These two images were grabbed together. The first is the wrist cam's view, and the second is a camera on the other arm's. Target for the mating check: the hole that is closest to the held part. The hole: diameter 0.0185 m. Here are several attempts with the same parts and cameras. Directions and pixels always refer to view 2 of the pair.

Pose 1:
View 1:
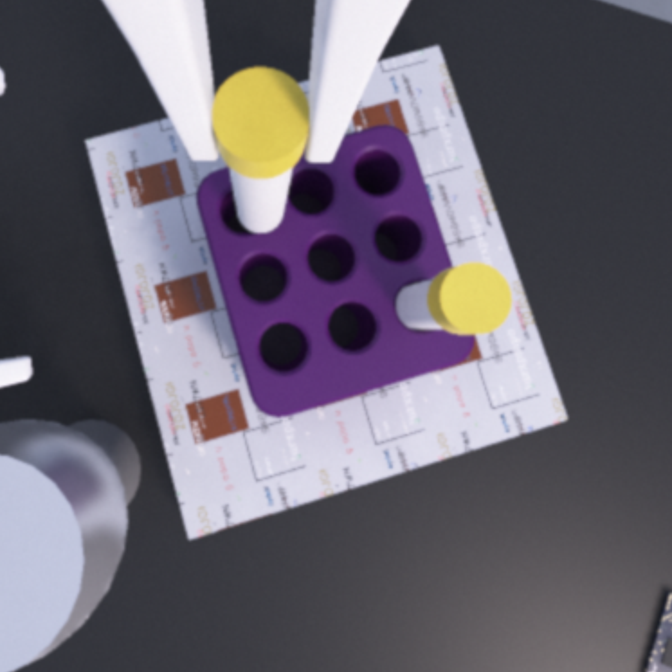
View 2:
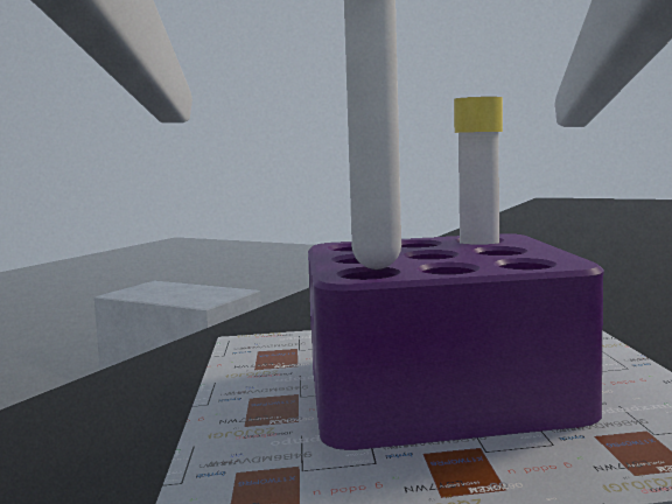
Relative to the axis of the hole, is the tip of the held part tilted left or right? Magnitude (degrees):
left, 0.1°

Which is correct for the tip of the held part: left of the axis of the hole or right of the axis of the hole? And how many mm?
right, 3.0 mm

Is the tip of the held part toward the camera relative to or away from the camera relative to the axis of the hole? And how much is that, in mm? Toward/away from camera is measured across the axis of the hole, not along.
away, 6.1 mm
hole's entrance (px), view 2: (368, 272)
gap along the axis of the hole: 0.2 mm

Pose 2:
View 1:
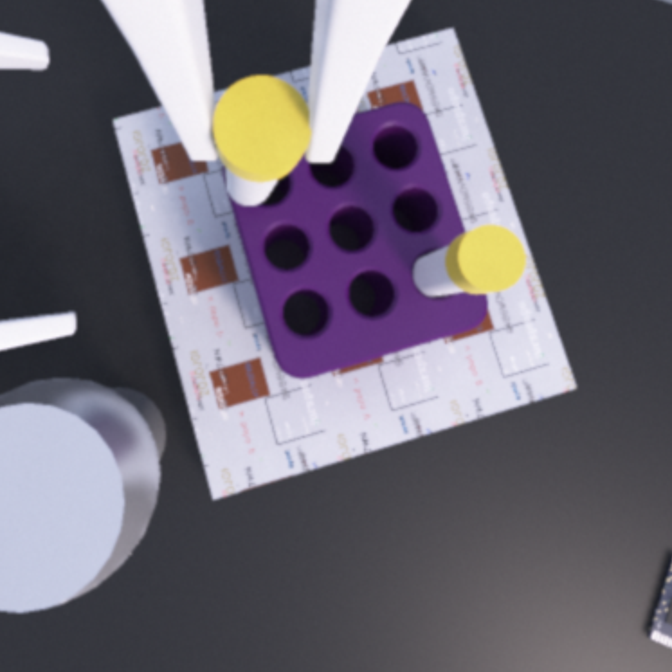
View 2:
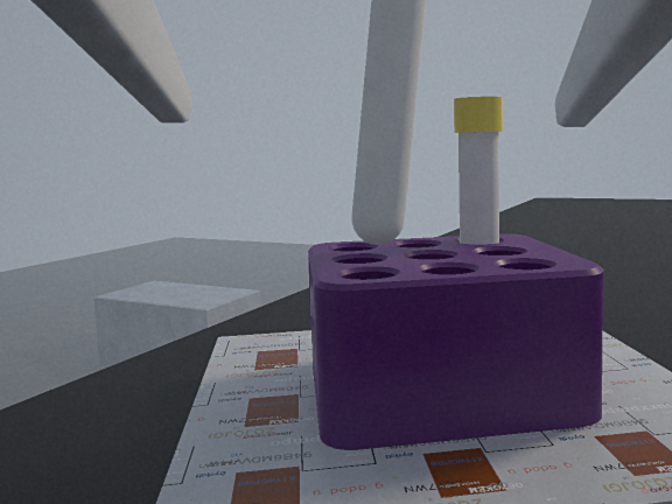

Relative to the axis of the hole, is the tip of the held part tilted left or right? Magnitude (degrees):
left, 7.0°

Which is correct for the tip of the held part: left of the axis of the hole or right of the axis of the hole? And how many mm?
right, 2.6 mm

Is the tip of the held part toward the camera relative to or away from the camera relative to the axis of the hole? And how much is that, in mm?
toward, 7.9 mm
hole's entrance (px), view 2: (368, 272)
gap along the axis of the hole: 10.7 mm

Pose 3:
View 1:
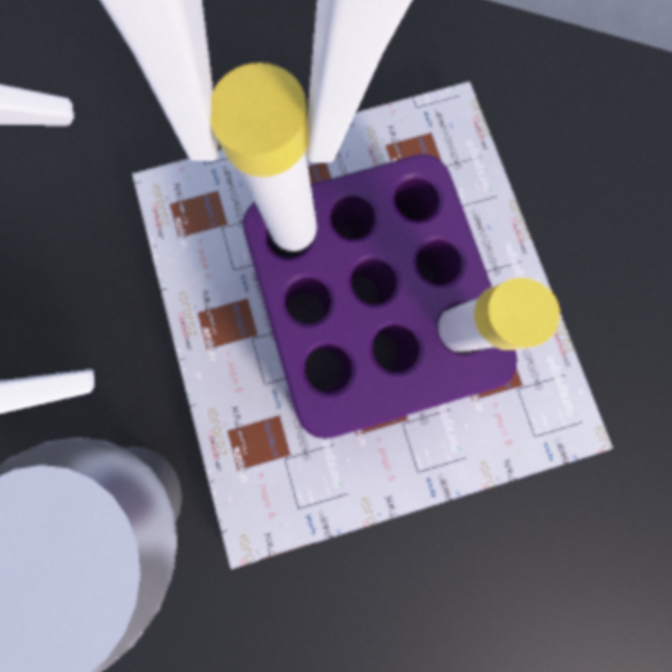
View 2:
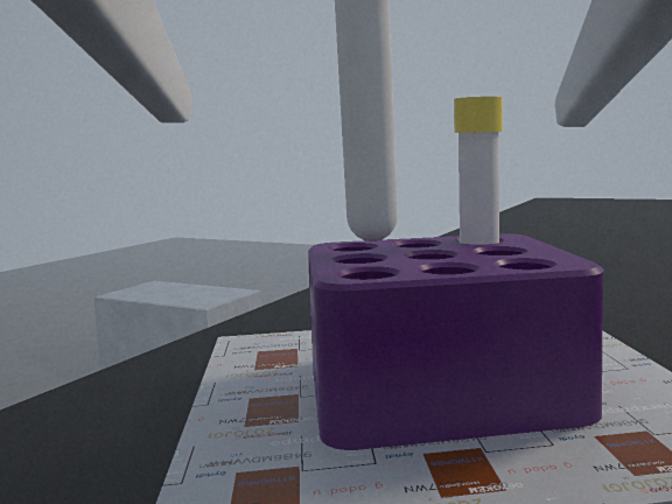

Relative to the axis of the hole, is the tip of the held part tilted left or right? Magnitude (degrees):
right, 1.0°

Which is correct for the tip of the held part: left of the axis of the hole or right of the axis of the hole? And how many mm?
right, 2.0 mm

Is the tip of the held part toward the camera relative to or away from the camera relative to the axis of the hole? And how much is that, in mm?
away, 2.1 mm
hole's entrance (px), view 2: (368, 272)
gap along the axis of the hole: 10.4 mm

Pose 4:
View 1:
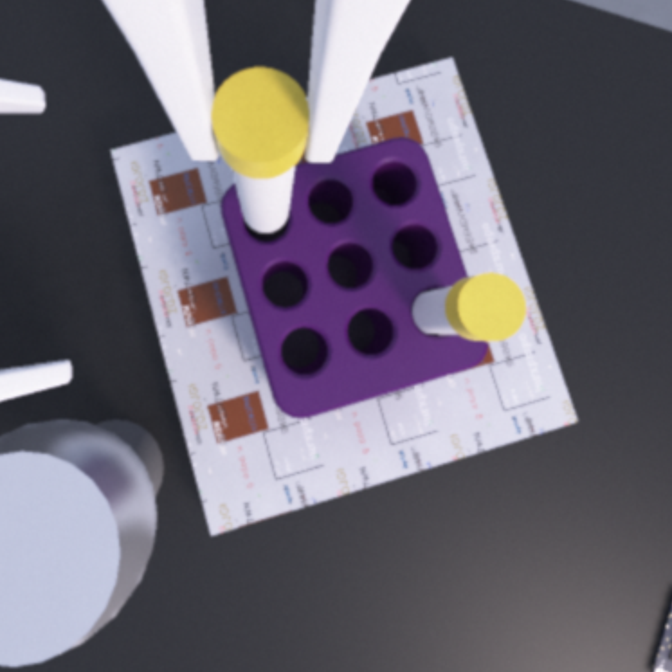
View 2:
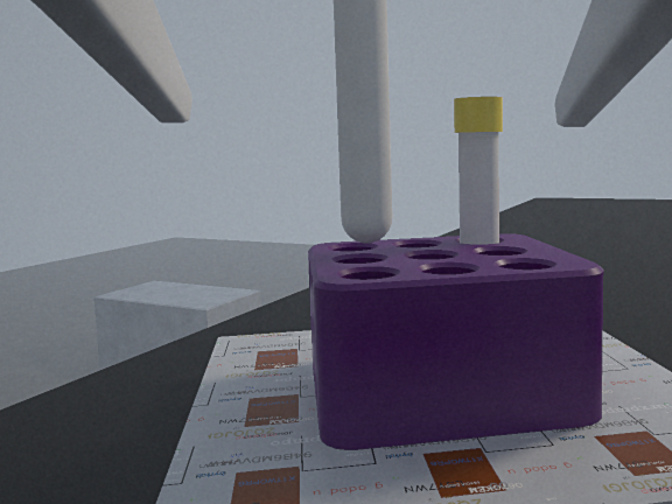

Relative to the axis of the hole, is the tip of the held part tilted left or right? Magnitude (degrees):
0.0°

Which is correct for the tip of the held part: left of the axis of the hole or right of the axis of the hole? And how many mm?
0.0 mm

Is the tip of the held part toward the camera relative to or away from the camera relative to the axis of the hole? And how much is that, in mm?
0.0 mm
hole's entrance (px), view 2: (368, 272)
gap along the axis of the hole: 10.1 mm

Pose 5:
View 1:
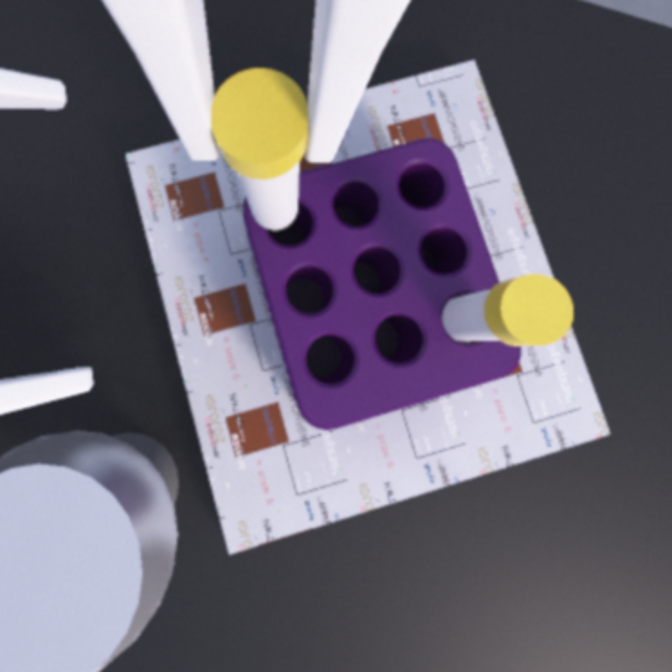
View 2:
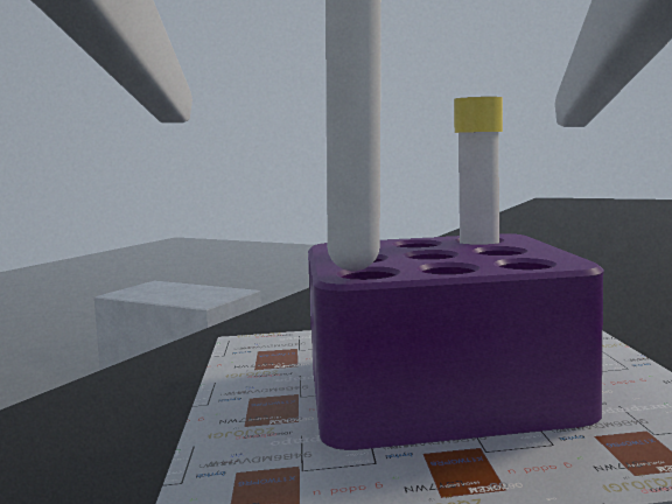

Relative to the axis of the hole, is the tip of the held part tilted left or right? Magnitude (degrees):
left, 1.8°

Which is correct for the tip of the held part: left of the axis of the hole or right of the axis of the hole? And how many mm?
left, 4.8 mm

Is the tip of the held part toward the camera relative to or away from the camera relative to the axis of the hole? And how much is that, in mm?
toward, 4.8 mm
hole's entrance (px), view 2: (368, 272)
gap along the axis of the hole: 2.1 mm
